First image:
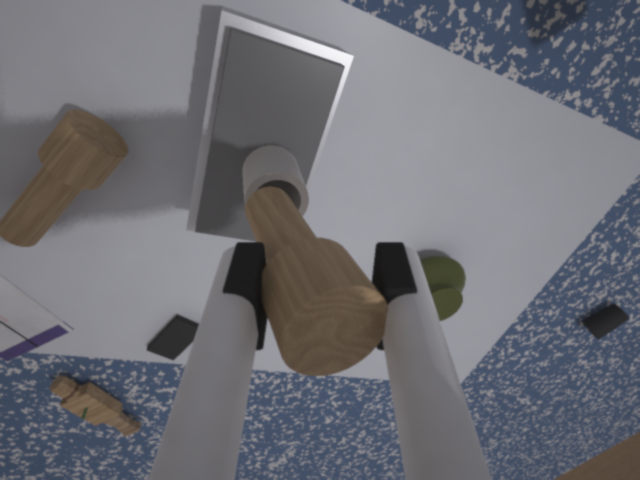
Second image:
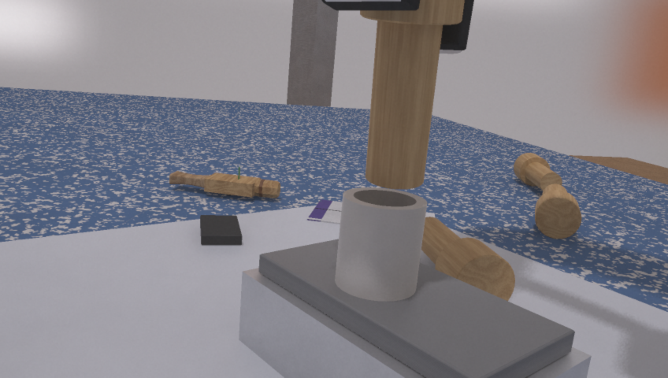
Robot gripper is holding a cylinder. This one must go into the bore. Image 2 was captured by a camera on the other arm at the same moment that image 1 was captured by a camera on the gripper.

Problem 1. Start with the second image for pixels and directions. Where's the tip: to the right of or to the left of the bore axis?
Right
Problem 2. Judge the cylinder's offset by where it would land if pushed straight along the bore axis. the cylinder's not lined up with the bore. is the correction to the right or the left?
to the left
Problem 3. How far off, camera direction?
3.4 mm too far from the camera.
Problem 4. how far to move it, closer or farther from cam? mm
closer, 3.4 mm
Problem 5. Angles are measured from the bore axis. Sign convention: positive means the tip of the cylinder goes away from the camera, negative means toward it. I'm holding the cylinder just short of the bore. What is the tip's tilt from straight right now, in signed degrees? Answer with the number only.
9.4
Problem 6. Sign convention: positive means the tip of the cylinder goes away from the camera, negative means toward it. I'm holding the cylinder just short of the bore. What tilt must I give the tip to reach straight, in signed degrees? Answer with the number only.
-9.4
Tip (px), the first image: (268, 208)
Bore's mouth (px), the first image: (277, 202)
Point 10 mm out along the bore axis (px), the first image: (279, 214)
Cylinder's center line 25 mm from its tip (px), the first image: (285, 238)
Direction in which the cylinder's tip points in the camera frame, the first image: [-0.34, -0.49, 0.80]
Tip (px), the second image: (394, 178)
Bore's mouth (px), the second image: (384, 197)
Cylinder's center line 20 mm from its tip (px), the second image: (400, 118)
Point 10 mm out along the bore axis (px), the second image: (388, 167)
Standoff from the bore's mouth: 6.1 mm
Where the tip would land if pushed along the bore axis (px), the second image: (392, 196)
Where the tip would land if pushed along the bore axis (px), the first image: (267, 201)
